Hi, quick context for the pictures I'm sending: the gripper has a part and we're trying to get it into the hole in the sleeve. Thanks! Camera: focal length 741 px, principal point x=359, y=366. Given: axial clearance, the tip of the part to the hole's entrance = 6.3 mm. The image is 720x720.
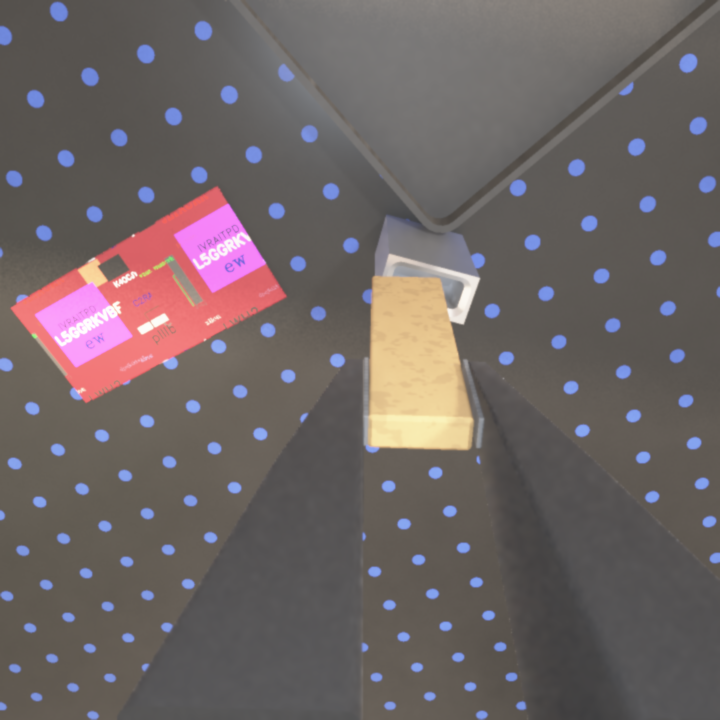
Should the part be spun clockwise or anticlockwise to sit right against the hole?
clockwise

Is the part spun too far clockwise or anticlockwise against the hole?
anticlockwise

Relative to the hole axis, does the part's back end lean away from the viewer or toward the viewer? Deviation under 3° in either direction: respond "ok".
ok

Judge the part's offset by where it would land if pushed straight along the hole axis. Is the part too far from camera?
No

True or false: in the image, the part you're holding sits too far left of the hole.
True

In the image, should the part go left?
No
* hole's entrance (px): x=427, y=289
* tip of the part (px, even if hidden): x=405, y=287
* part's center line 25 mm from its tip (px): x=408, y=317
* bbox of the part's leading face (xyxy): [374, 277, 437, 297]
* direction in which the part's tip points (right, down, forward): [0.03, -0.42, 0.91]
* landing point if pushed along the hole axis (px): x=405, y=280
